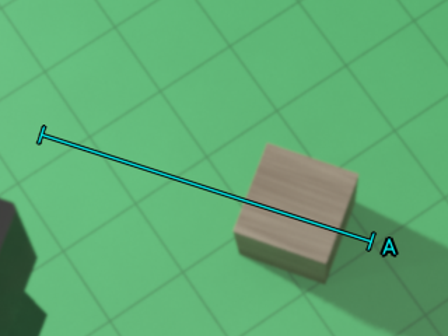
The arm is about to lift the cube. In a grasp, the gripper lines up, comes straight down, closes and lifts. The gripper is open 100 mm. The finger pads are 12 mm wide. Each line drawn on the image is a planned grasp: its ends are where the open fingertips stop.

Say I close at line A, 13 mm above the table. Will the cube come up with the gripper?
Yes.
